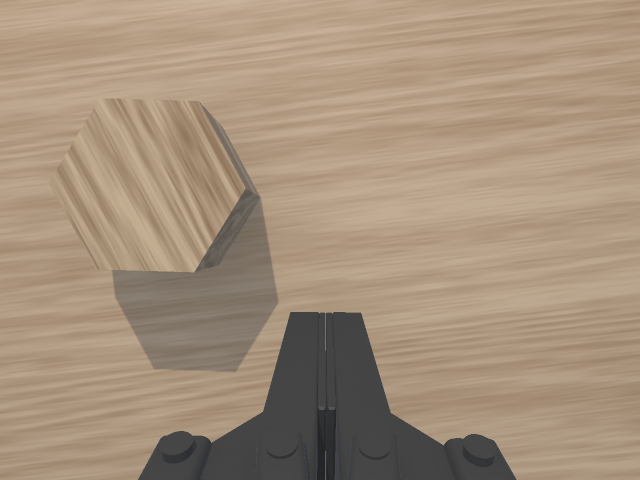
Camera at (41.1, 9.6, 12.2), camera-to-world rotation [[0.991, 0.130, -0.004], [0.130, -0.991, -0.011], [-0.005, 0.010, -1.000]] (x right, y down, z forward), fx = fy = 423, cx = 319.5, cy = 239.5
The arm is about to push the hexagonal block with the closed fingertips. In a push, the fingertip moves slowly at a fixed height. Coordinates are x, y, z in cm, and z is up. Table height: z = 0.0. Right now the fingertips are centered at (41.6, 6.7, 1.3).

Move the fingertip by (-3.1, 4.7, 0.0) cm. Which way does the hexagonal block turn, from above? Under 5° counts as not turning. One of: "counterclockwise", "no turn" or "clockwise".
counterclockwise

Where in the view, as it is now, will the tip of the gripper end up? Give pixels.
(230, 153)
